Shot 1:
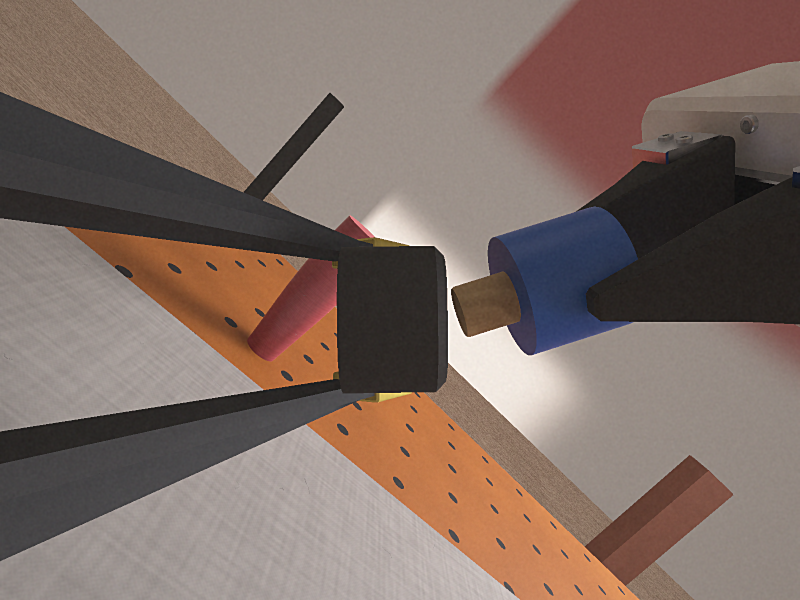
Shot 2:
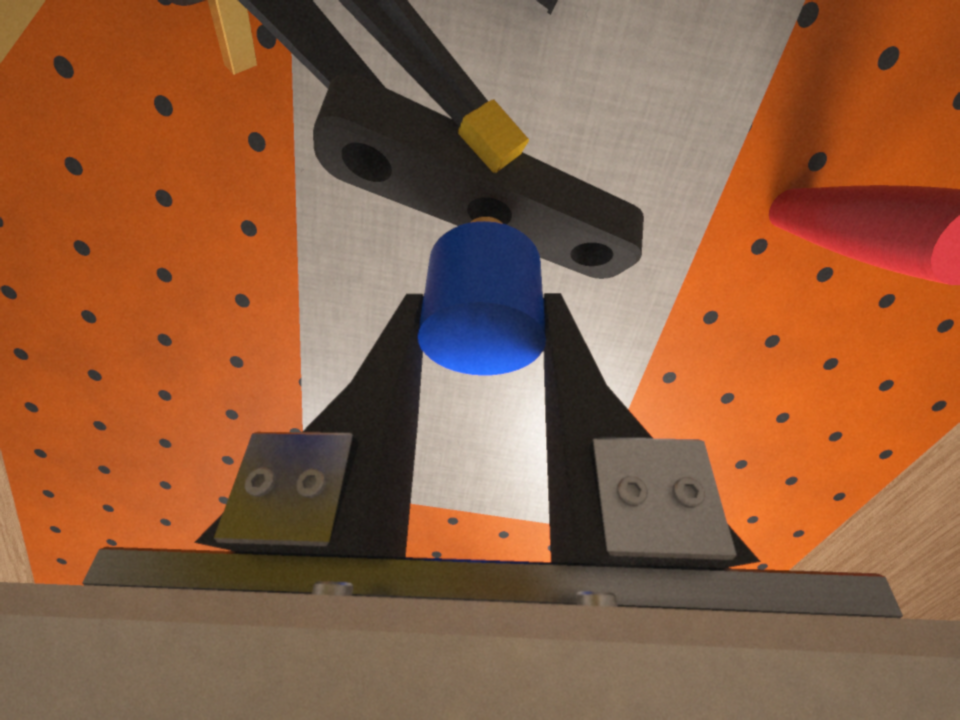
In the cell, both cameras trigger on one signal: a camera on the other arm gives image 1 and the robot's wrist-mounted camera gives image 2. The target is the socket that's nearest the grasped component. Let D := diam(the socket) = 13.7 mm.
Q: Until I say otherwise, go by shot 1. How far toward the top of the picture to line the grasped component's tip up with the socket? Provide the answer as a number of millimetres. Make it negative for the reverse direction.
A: 0.0

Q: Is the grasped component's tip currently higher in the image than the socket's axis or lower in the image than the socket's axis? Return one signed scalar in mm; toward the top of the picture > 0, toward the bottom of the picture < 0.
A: 0.0

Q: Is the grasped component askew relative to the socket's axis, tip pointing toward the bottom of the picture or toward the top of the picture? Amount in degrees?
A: 17° down

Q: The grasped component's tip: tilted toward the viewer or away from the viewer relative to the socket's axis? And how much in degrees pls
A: 2° toward

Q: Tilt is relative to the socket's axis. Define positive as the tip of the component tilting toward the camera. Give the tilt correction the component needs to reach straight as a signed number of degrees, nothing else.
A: -2
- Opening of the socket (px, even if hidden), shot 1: (429, 313)
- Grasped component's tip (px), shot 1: (459, 312)
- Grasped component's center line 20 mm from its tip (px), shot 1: (535, 288)
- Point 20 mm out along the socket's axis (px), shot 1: (509, 312)
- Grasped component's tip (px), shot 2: (486, 234)
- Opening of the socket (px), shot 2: (489, 213)
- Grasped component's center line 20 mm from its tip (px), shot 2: (484, 285)
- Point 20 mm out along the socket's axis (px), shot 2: (477, 271)
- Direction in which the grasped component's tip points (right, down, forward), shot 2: [0.04, -0.85, 0.53]
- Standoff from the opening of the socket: 7.4 mm
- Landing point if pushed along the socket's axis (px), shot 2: (490, 213)
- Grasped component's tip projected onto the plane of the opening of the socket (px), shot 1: (429, 313)
